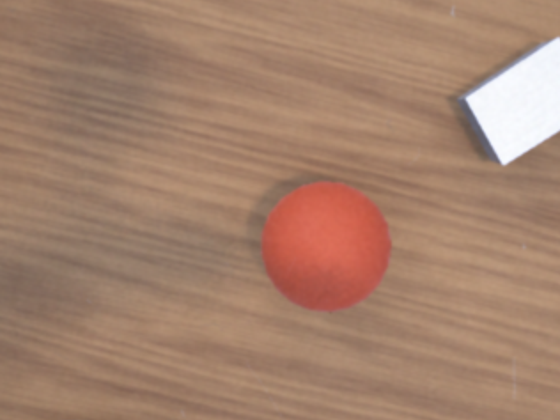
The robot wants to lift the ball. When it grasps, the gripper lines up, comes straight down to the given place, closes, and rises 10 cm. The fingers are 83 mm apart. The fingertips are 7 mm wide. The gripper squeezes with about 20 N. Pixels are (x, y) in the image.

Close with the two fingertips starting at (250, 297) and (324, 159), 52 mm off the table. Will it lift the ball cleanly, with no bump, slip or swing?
No.
